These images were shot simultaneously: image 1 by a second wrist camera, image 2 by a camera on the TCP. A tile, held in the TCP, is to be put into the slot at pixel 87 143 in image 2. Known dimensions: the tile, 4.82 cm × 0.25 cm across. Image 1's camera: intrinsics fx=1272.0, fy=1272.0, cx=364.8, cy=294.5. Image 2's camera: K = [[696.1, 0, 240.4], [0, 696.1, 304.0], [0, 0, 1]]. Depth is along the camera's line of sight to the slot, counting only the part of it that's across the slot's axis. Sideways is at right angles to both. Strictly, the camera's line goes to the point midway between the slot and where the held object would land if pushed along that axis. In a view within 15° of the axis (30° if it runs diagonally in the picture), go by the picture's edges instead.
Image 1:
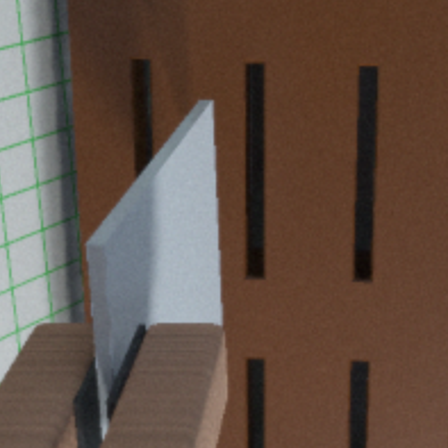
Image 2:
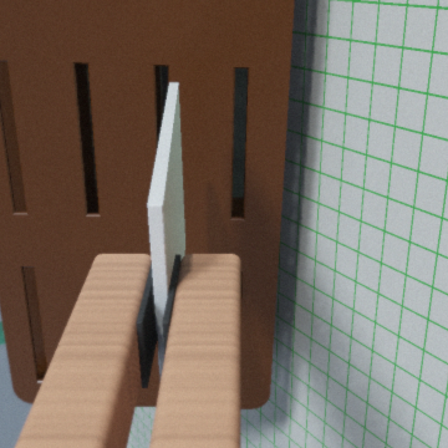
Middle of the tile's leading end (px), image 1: (211, 215)
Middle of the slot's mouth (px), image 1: (365, 176)
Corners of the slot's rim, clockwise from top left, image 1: (358, 65), (378, 66), (371, 280), (353, 280)
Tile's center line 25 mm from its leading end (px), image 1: (189, 255)
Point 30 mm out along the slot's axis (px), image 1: (365, 218)
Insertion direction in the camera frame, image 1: [0.00, -0.37, 0.93]
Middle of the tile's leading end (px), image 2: (177, 166)
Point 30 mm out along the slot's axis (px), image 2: (67, 173)
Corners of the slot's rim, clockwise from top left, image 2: (74, 63), (87, 64), (99, 215), (87, 215)
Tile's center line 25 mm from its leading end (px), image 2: (175, 198)
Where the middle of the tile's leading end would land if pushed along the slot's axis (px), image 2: (184, 141)
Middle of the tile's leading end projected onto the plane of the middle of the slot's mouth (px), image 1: (224, 179)
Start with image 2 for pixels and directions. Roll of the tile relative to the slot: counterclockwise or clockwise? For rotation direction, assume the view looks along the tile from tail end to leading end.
Counterclockwise
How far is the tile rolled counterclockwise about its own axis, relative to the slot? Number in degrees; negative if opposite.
+2
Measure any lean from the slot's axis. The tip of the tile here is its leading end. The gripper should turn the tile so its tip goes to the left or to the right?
So the tip goes to the right.
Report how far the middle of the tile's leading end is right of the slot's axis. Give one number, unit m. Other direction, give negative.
+0.028
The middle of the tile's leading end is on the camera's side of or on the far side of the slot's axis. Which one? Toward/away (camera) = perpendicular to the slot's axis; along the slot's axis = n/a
Camera's side
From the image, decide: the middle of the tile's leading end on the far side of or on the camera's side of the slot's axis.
Camera's side
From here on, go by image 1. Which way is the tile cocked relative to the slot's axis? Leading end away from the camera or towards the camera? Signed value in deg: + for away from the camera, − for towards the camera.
0
